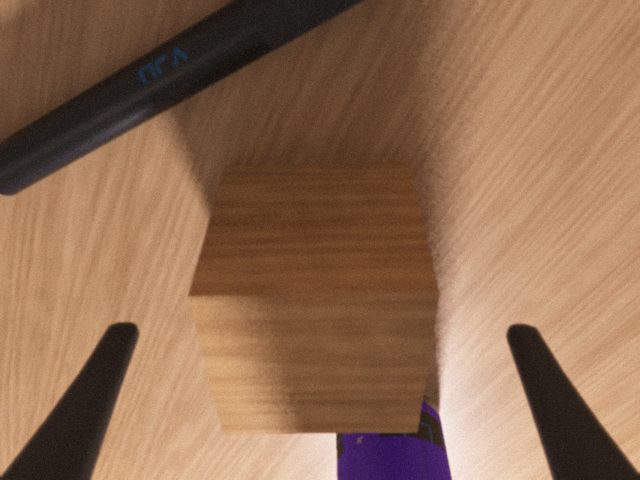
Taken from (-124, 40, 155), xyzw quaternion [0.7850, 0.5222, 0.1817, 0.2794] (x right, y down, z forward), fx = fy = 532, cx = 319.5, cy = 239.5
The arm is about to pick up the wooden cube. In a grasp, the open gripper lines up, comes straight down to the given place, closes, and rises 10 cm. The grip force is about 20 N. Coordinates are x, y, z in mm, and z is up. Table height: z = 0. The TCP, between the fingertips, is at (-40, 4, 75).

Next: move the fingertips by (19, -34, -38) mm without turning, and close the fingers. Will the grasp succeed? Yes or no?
No

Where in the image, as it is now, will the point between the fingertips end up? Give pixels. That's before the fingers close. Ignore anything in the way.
(247, 304)

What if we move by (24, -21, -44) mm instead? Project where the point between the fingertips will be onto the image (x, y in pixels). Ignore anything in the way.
(290, 290)

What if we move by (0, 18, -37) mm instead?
(384, 210)

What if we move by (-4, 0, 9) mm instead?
(315, 352)

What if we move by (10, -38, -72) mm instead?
(236, 222)

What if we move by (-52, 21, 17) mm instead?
(319, 146)

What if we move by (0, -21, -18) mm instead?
(248, 299)

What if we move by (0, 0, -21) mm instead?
(322, 269)

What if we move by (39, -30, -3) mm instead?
(279, 432)
